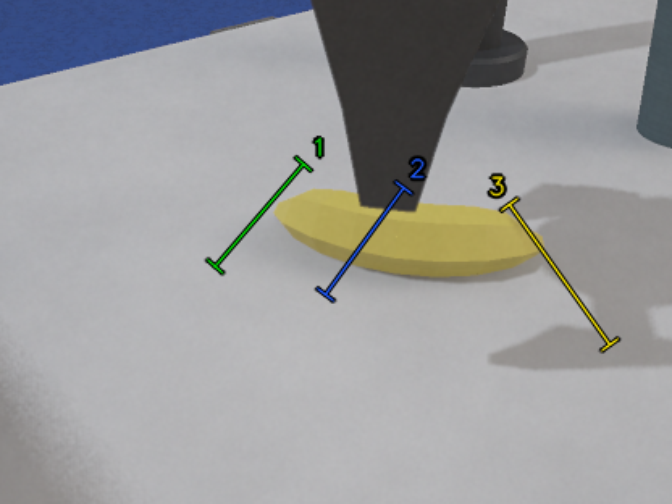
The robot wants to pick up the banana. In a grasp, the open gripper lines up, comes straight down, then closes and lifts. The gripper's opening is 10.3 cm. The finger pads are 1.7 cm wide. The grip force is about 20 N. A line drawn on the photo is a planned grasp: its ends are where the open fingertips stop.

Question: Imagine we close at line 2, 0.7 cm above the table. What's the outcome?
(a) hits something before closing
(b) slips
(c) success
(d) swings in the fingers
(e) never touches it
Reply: c
